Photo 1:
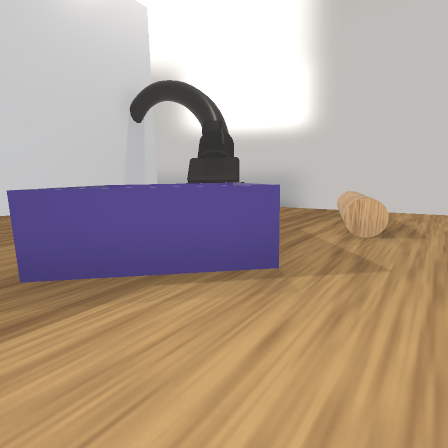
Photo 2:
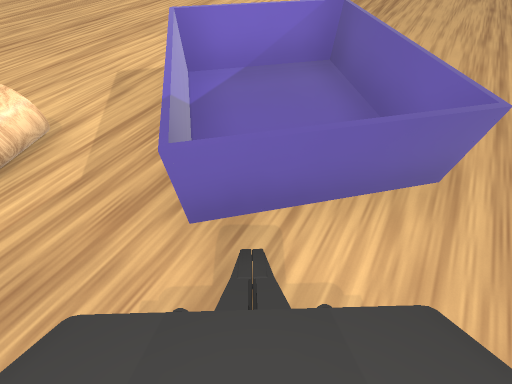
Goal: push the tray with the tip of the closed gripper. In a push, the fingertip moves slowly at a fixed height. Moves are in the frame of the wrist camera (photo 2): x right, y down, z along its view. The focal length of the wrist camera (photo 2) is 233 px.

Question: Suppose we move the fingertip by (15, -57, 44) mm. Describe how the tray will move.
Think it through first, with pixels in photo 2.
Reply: The push goes from (252, 265) to (274, 164).
In photo 2, it goes mostly up.
The center of mass is at (285, 95). Projected to the push's height, it's at (284, 109).
The push's line passes through the center of mass.
Pushing up, through the center of mass, slides it with almost no turn.
Answer: It slides along with almost no turn.

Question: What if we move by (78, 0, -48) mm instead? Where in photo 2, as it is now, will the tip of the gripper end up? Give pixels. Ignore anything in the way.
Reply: (509, 317)
